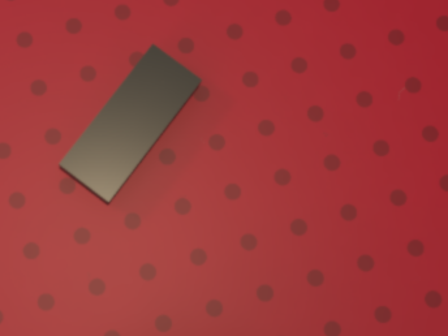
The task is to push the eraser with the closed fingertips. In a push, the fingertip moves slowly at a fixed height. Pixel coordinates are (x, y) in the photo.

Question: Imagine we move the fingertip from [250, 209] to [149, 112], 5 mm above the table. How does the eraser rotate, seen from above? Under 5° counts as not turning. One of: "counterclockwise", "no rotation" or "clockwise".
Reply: counterclockwise
